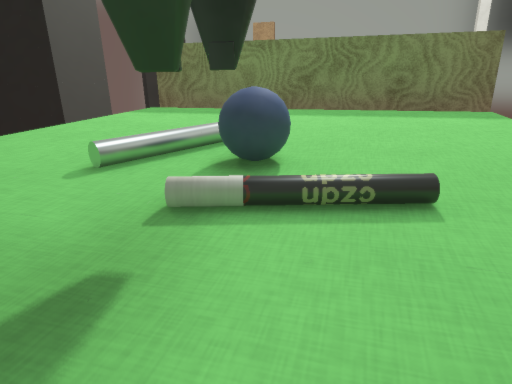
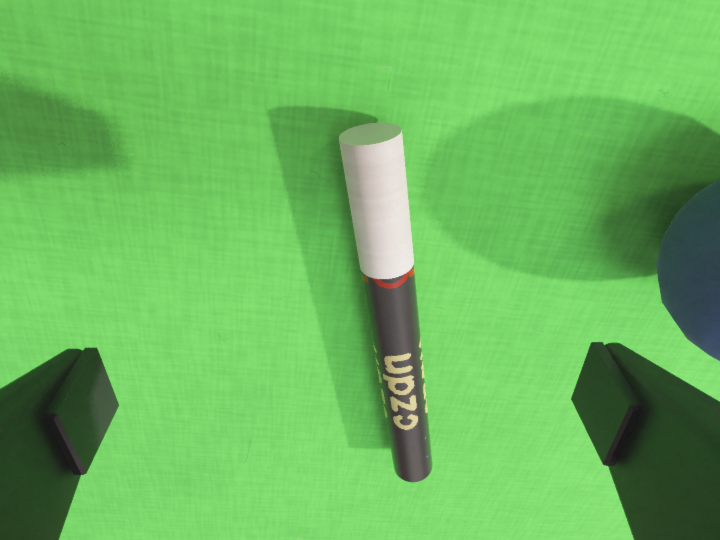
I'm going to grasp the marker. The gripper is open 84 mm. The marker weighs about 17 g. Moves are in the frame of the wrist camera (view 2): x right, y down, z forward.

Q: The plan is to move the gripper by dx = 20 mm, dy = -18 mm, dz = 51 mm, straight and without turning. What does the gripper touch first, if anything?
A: Nothing

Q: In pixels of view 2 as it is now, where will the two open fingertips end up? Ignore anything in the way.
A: (274, 271) and (570, 269)

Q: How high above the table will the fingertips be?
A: 17 mm

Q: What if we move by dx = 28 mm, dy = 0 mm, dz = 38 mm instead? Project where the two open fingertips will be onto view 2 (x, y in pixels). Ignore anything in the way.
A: (296, 343) and (622, 340)

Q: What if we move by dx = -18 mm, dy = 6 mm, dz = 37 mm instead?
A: (112, 367) and (445, 363)
